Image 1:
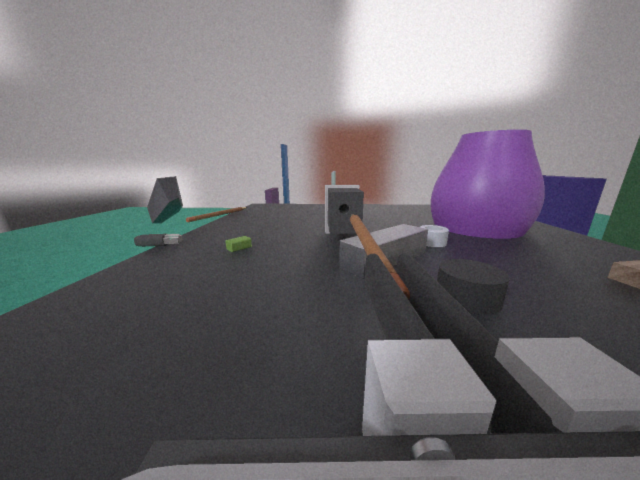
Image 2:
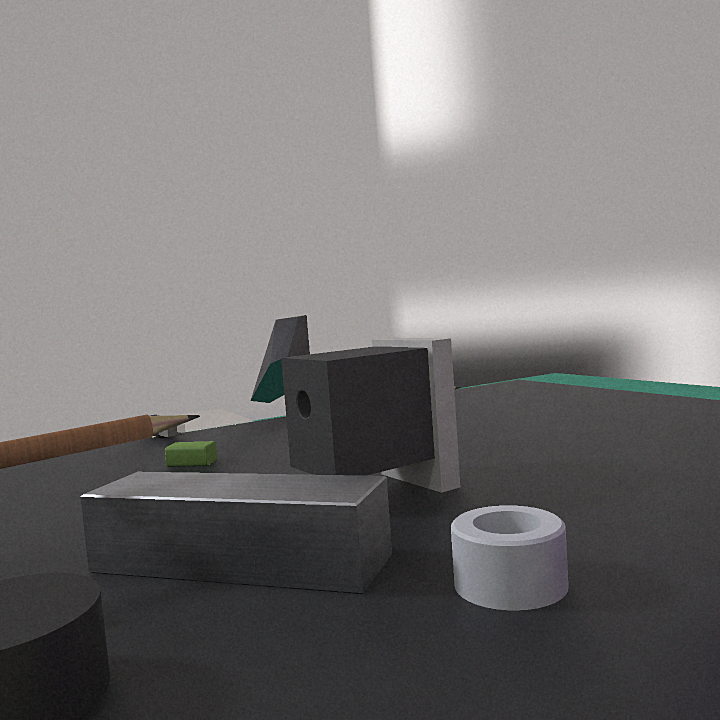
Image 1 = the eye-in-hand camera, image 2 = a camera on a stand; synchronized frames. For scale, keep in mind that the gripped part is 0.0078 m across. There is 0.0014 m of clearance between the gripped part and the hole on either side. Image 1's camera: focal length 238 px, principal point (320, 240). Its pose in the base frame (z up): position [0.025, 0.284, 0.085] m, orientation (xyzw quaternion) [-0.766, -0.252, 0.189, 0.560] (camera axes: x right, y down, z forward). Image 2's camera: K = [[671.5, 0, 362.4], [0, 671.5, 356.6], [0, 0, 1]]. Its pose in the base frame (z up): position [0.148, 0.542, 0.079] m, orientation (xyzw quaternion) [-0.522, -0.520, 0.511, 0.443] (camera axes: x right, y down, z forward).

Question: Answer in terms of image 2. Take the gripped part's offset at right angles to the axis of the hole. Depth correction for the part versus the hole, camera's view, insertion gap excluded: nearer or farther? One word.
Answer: farther

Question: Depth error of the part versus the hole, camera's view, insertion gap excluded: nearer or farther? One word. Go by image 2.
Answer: nearer

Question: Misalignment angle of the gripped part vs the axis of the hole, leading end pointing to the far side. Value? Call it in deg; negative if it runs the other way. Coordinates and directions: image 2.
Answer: -0.4
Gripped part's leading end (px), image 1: (351, 214)
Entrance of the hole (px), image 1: (344, 208)
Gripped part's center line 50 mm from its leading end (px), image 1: (361, 231)
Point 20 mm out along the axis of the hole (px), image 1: (346, 212)
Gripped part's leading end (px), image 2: (199, 415)
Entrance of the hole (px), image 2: (303, 404)
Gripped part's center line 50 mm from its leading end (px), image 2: (42, 447)
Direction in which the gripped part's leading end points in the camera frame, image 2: [0.83, -0.14, 0.55]
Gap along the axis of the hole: 42.1 mm
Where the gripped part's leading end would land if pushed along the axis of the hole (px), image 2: (305, 398)
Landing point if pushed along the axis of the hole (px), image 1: (346, 206)
